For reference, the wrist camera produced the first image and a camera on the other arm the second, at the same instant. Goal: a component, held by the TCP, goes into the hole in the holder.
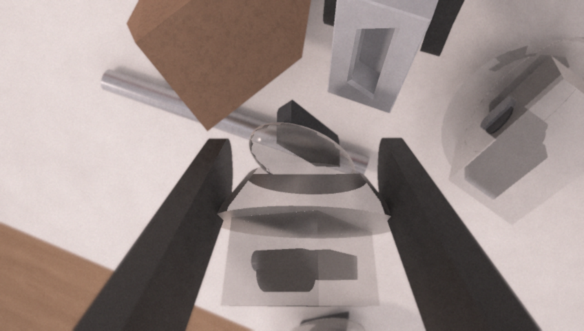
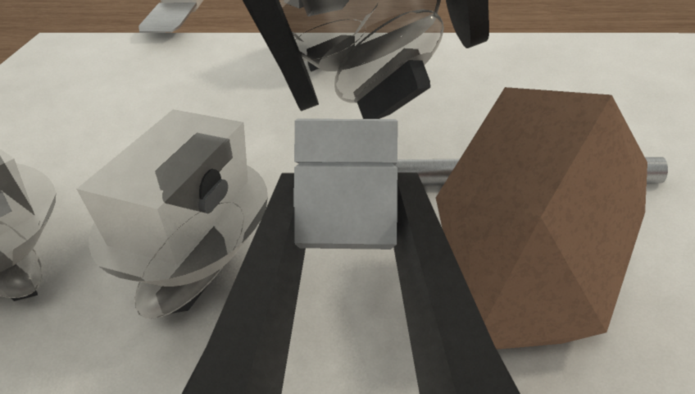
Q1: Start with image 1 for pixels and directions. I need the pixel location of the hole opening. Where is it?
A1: [368, 64]
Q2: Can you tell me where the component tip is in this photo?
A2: [307, 120]
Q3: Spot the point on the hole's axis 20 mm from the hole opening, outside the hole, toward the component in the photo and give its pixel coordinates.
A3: [340, 138]
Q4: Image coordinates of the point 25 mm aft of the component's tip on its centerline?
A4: [307, 207]
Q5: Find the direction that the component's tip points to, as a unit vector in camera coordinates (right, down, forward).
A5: [0.01, -0.96, 0.27]
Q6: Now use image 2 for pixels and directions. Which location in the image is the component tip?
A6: [399, 105]
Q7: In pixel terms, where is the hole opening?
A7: [351, 132]
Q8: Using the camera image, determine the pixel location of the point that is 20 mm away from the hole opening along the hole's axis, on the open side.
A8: [352, 42]
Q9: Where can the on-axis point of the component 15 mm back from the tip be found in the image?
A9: [379, 51]
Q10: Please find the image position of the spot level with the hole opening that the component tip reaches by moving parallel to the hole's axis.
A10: [399, 142]
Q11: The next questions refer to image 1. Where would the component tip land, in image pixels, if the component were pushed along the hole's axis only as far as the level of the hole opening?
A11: [319, 90]
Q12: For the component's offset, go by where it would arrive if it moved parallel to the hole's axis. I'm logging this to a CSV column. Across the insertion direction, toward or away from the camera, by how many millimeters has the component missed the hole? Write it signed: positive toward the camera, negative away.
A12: -25.0
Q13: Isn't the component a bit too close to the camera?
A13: No
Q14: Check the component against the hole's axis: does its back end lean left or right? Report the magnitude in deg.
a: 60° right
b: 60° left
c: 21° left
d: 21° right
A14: d
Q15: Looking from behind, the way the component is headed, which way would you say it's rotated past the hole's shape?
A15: Counterclockwise.
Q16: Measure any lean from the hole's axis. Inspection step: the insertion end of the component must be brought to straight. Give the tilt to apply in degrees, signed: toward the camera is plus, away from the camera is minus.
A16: 2°
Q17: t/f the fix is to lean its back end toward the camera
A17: false
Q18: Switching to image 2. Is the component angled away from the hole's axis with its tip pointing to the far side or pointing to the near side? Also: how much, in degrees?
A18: 0°
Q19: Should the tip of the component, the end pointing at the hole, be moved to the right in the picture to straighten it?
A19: No
